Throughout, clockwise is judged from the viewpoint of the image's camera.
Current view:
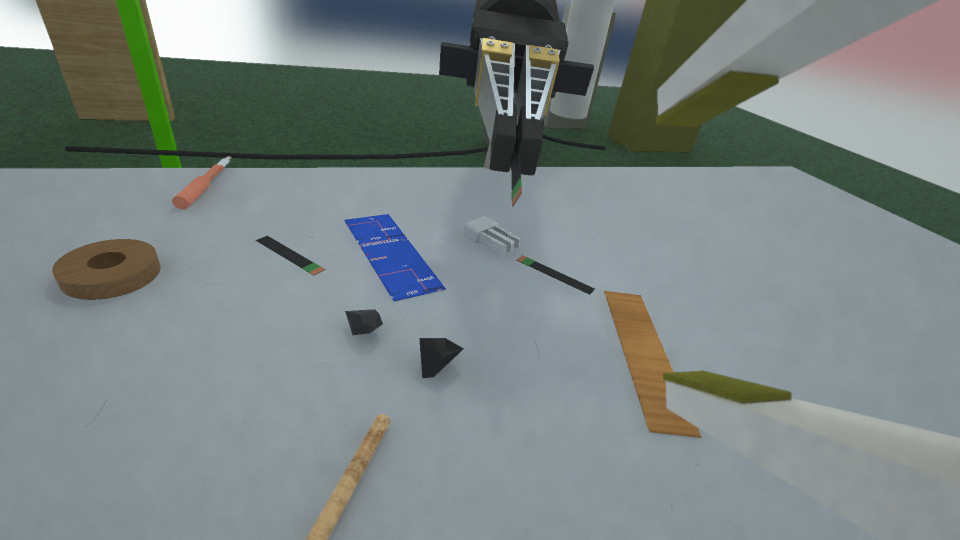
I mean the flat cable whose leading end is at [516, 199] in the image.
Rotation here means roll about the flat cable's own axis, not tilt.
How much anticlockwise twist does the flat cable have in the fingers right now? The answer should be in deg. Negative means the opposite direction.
-16

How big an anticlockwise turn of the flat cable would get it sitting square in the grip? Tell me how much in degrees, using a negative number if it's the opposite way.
16
